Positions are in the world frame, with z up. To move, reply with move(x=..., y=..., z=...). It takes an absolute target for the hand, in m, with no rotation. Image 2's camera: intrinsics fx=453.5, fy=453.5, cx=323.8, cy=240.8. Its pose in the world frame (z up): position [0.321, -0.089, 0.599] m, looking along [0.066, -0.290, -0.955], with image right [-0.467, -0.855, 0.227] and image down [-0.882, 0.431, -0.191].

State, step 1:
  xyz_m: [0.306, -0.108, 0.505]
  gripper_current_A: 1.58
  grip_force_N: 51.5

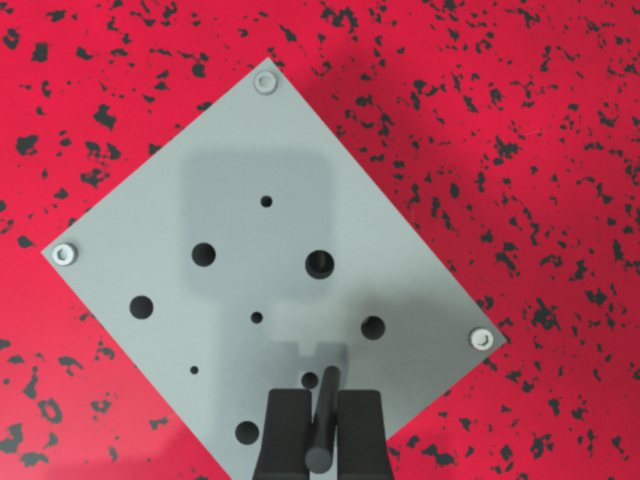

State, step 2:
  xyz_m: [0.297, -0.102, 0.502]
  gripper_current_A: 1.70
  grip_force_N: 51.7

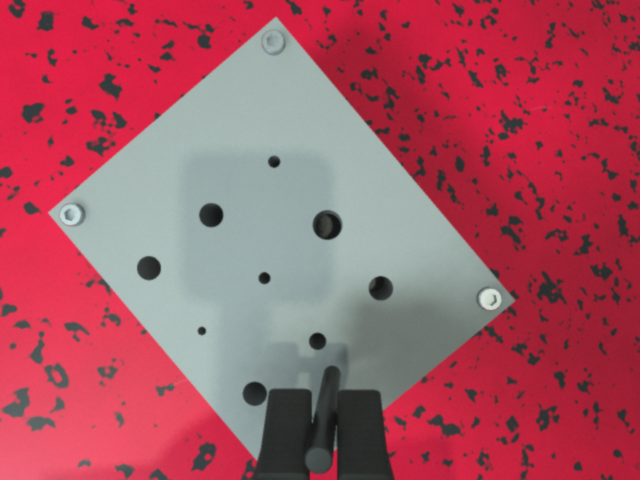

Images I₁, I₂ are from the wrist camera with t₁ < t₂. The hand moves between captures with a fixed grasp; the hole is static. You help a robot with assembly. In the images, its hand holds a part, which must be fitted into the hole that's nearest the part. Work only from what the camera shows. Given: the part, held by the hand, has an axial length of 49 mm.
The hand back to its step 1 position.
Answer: move(x=0.306, y=-0.108, z=0.505)
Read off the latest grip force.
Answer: 51.7 N
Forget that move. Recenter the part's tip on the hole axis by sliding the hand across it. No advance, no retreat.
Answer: move(x=0.305, y=-0.101, z=0.502)
